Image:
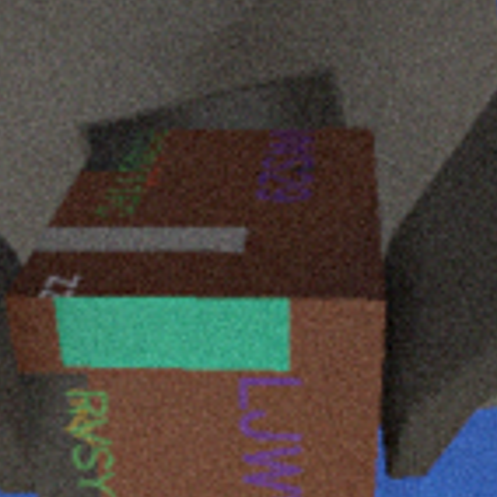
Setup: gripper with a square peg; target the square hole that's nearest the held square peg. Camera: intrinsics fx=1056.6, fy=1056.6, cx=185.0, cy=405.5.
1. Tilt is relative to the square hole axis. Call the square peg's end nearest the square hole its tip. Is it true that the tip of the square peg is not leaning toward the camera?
No
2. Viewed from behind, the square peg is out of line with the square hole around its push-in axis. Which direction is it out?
Clockwise
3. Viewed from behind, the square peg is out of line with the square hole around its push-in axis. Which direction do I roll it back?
Counterclockwise
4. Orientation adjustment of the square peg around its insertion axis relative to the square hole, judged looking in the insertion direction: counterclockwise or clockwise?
counterclockwise
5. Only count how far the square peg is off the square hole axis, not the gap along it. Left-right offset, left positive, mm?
-2.2 mm
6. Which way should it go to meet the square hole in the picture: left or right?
Left
